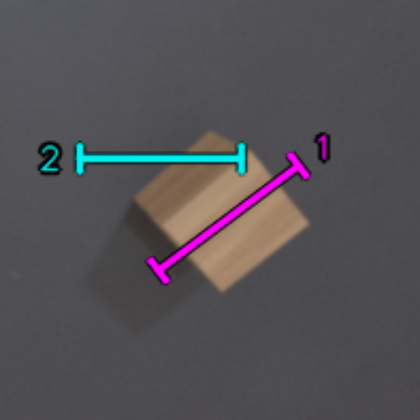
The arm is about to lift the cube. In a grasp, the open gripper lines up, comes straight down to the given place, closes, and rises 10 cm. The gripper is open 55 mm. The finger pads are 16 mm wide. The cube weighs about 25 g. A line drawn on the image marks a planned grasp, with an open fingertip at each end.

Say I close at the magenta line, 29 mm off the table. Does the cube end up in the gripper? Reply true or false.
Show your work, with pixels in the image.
Open fingertips: [158, 270] and [298, 165]
Way in: clear.
The fingers overlap it by 5 mm from their tips.
Width at the pads: 34 mm
Once gripped, the pads press on it head-on.
Weight: about 25 g
Center of mass: [215, 209], 1 mm horizontally from the middle of where it's gripped
The pads can hold that.
Answer: true
